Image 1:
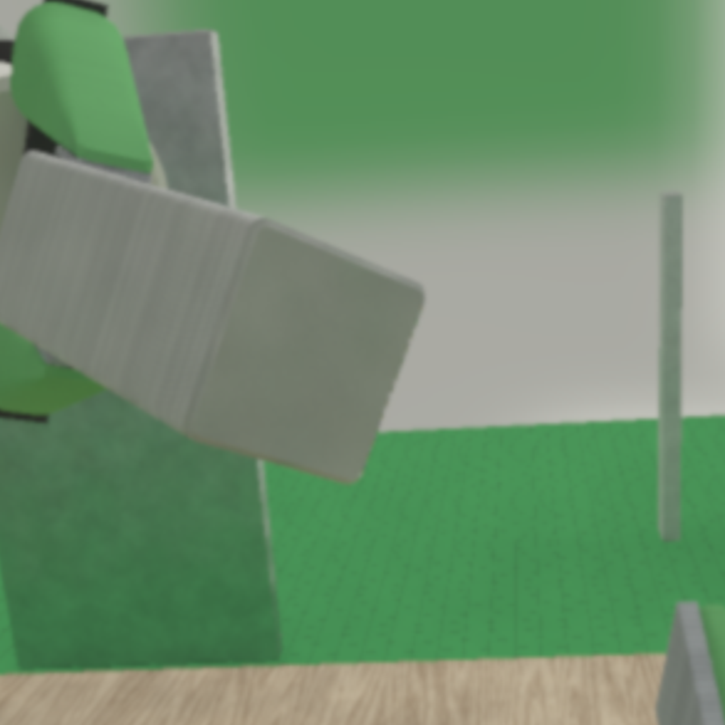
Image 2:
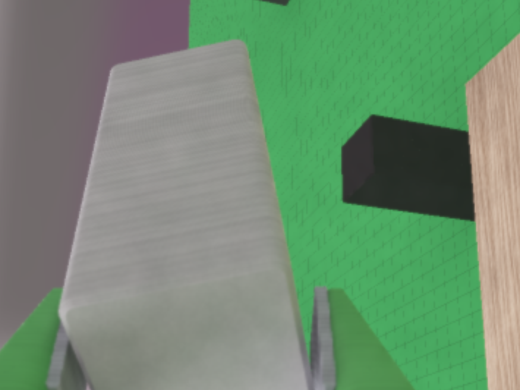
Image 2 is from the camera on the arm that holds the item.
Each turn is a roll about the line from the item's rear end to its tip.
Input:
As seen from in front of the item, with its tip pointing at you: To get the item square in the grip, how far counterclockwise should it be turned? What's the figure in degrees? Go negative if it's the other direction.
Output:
11

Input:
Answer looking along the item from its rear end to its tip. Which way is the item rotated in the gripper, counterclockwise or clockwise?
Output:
Counterclockwise

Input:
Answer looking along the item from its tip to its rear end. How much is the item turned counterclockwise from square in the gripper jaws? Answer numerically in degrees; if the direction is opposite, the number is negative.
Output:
-11

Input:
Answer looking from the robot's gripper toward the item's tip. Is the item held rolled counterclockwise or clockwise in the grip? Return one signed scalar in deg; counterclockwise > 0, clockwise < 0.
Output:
11
